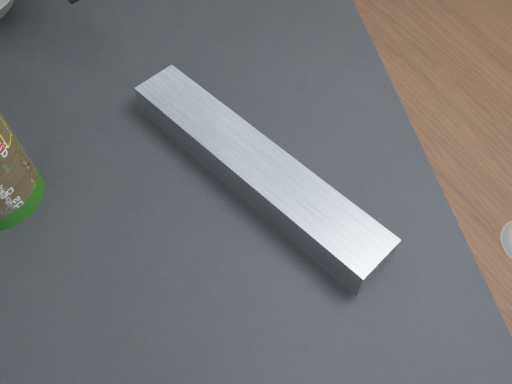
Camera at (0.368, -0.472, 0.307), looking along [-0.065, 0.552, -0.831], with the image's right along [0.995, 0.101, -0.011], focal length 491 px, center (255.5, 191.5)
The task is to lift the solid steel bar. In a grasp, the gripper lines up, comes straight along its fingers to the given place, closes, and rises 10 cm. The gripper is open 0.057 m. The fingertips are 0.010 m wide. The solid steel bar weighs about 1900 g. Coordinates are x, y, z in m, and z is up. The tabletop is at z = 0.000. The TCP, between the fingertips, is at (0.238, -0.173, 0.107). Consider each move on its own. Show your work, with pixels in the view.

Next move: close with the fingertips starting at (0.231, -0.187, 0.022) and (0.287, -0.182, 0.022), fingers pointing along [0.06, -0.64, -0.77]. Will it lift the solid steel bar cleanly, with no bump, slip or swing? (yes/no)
Open fingertips: (128, 83) and (197, 83)
Their height above the table: 0.022 m
Way in: clear.
The fingers overlap it by 0.010 m from their tips.
They meet a corner or a slope.
That's too steep for friction to hold.
Answer: no

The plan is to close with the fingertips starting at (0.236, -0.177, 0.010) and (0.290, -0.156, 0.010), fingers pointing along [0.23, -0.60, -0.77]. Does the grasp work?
Open fingertips: (141, 86) and (206, 73)
Their height above the table: 0.010 m
Way in: clear.
The fingers overlap it by 0.005 m from their tips.
They meet a corner or a slope.
That's too steep for friction to hold.
Answer: No.
